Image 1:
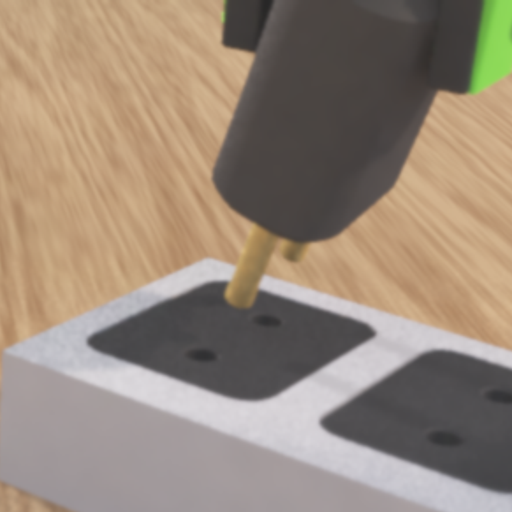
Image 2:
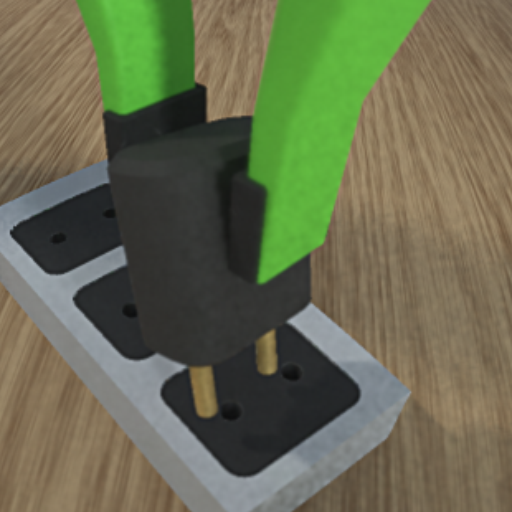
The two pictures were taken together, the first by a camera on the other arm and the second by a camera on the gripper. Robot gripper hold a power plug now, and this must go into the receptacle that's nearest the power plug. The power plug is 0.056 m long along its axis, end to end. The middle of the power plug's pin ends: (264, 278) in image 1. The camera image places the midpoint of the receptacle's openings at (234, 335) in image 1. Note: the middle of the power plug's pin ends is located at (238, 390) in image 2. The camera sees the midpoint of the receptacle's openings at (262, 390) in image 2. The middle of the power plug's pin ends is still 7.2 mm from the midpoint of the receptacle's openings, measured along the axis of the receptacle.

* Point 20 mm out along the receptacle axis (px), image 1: (248, 212)
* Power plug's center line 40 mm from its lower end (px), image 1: (357, 54)
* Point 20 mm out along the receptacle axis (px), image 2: (271, 333)
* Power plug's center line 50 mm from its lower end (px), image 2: (212, 166)
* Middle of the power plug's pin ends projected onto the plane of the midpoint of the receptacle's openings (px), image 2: (236, 408)
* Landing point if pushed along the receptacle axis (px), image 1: (260, 320)

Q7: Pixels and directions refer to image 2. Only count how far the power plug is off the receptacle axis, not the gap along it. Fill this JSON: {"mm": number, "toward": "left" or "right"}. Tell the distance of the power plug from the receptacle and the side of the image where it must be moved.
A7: {"mm": 5, "toward": "right"}

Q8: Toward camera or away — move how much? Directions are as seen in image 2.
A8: 6 mm away from the camera.

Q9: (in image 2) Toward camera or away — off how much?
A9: 6 mm toward the camera.

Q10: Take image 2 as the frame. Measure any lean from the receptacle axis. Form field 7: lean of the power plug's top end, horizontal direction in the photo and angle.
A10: Left, 10.1°

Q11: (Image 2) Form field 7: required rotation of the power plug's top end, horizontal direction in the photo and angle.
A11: Right, 10.1°

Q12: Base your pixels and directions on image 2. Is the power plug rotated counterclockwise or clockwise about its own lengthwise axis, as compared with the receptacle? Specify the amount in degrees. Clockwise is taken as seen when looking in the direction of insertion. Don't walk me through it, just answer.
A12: Counterclockwise, 6.5°

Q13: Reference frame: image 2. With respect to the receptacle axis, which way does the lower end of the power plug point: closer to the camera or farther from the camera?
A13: Closer

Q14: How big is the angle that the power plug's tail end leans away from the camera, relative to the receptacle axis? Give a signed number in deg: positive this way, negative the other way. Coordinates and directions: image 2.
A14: 15.2

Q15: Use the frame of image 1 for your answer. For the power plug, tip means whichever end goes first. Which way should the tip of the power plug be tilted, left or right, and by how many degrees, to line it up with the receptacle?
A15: Right, 13.5 degrees

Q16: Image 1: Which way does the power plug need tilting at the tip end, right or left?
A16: Right
